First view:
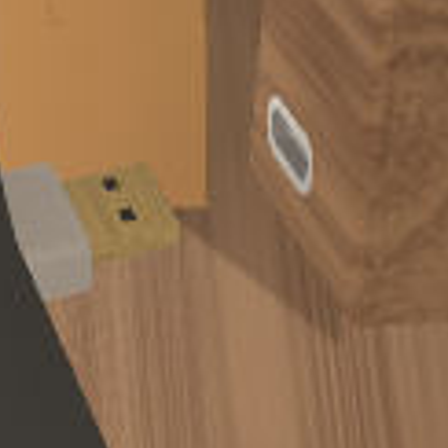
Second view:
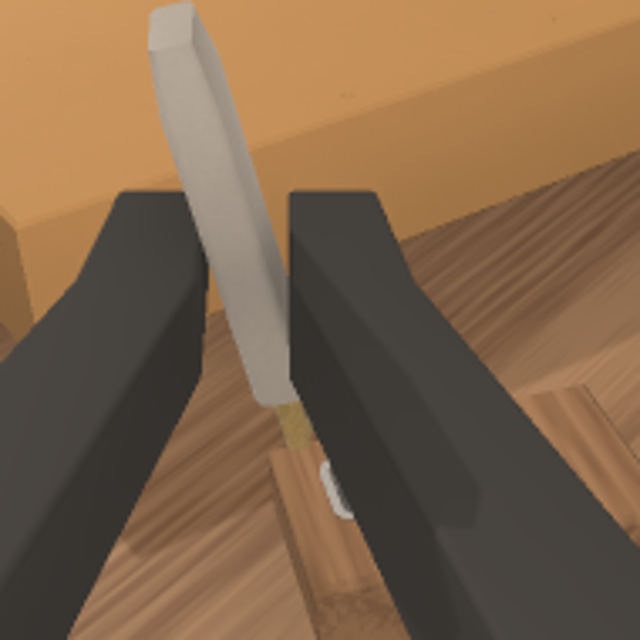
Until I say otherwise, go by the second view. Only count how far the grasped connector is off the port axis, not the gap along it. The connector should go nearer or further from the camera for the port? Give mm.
Further, 1.0 mm.
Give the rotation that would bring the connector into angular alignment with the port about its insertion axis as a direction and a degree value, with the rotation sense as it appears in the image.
anticlockwise 11 deg
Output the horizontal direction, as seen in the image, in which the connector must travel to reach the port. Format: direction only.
right
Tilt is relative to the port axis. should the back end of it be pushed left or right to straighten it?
right
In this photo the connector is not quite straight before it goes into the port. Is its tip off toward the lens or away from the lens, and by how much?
Away from the lens, 8°
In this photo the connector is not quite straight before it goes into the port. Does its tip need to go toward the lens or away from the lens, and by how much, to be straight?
Toward the lens, 8°
